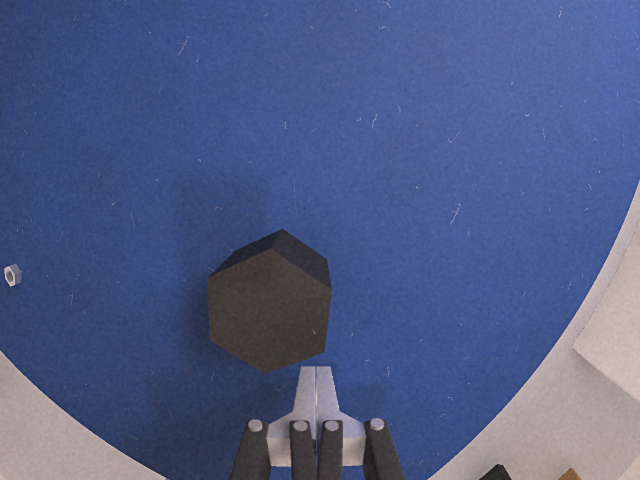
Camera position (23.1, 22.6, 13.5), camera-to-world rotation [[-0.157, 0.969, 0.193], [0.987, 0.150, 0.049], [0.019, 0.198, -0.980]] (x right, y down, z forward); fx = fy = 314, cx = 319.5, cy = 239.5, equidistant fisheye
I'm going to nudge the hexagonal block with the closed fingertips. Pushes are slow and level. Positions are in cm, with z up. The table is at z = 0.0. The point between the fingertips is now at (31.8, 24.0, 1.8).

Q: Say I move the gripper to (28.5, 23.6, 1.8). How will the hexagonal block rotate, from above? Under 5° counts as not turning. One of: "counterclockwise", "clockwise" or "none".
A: counterclockwise
